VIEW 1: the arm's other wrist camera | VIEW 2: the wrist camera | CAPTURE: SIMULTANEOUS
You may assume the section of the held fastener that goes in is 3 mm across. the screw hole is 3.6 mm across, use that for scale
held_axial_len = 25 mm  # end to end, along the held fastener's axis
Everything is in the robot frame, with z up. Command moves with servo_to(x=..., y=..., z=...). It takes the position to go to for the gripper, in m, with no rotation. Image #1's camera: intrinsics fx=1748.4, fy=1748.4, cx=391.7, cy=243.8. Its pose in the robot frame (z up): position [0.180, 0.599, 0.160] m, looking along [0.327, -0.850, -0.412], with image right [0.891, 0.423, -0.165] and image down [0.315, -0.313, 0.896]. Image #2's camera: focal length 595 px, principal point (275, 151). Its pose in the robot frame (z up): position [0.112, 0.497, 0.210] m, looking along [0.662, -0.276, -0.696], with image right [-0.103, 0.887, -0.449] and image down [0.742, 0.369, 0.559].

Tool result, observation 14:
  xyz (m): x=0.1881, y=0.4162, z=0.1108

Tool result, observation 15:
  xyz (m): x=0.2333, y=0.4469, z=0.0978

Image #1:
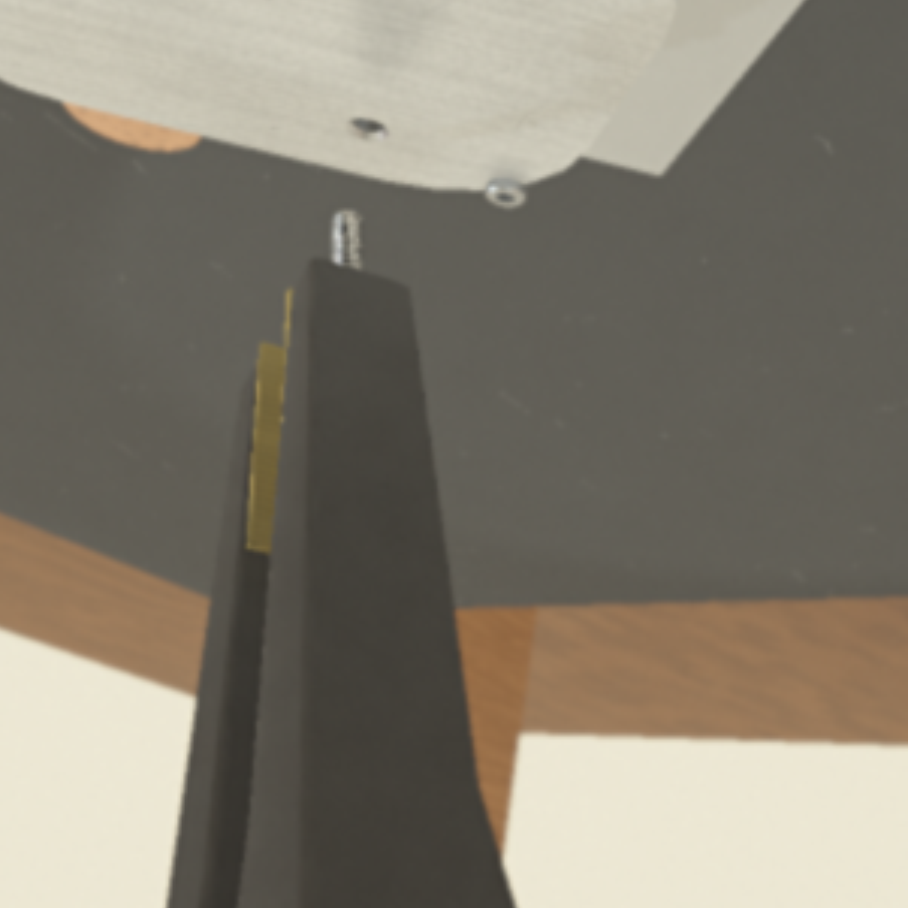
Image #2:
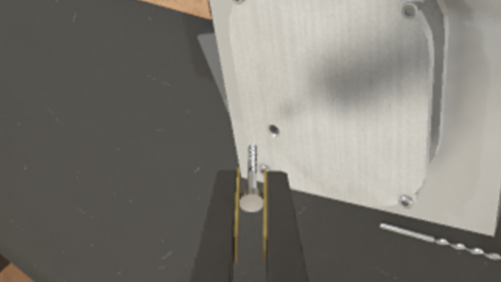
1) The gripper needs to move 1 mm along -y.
servo_to(x=0.2333, y=0.4459, z=0.0978)
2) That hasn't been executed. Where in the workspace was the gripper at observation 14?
x=0.1881, y=0.4162, z=0.1108
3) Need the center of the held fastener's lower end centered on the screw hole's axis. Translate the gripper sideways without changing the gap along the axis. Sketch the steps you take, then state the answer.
Now at x=0.2333, y=0.4469, z=0.0978
Move by x=-0.0005, y=0.0021, z=0.0000
x: 0.2333 - 0.0005 = 0.2328
y: 0.4469 + 0.0021 = 0.4490
z: 0.0978 + 0.0000 = 0.0978
=> servo_to(x=0.2328, y=0.4490, z=0.0978)
